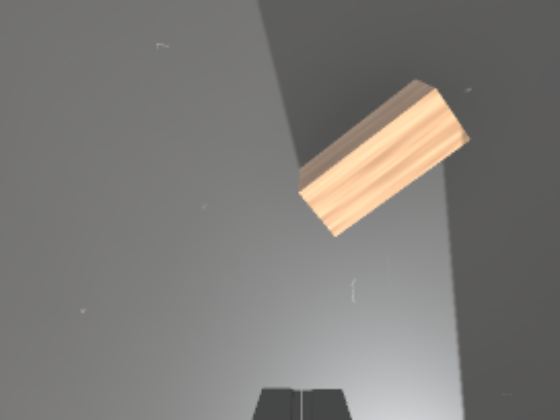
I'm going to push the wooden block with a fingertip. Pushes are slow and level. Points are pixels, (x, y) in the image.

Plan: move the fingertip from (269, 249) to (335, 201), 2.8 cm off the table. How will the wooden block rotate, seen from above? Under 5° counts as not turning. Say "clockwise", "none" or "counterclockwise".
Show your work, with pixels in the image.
In the image, it goes mostly right.
The center of mass is at (376, 155). Projected to the push's height, it's at (380, 163).
The push's line passes through the center of mass.
Pushing right, through the center of mass, slides it with almost no turn.
Answer: none
